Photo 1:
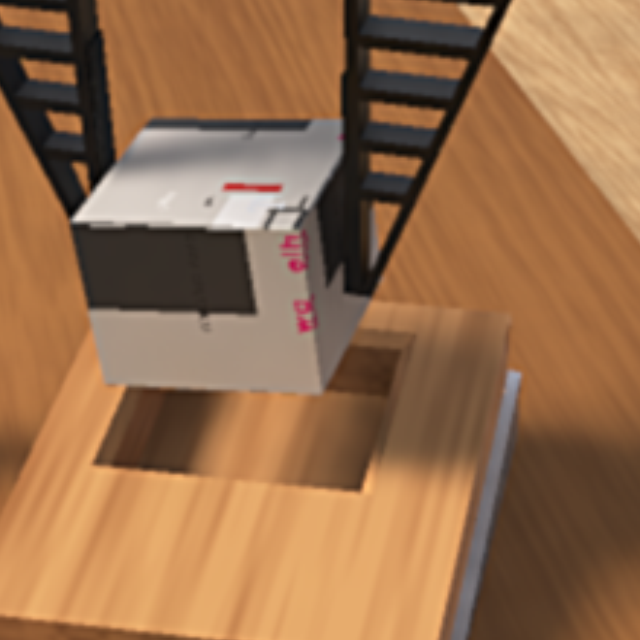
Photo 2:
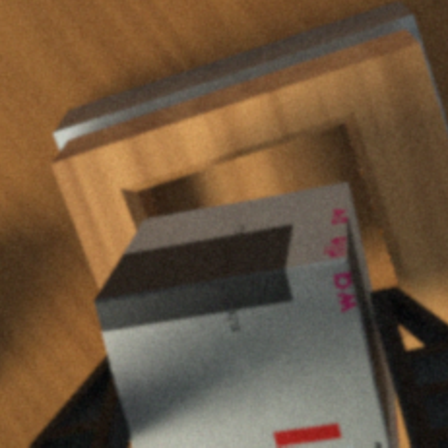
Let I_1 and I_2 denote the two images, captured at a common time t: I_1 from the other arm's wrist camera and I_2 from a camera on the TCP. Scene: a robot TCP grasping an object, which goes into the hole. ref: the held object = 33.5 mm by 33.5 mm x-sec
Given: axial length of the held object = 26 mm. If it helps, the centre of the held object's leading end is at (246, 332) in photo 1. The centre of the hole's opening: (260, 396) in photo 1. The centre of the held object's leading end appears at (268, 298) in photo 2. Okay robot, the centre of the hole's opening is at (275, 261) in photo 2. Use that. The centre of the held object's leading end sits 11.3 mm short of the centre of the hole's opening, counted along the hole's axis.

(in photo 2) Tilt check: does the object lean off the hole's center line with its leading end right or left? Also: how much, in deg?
7.0° right
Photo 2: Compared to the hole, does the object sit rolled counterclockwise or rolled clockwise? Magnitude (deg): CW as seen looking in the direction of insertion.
5.2° clockwise
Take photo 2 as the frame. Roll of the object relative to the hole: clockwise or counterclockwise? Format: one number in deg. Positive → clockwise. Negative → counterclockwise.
+5.2
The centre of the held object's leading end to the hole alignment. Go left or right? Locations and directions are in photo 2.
Right
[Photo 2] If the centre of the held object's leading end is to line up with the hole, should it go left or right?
Right
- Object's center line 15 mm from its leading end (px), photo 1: (231, 240)
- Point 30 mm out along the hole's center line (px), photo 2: (281, 368)
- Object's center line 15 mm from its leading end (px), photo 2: (257, 353)
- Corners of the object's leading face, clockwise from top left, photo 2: (144, 218), (347, 181), (393, 379), (193, 408)
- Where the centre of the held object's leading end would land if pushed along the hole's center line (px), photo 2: (267, 263)
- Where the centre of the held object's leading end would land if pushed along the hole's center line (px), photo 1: (250, 395)
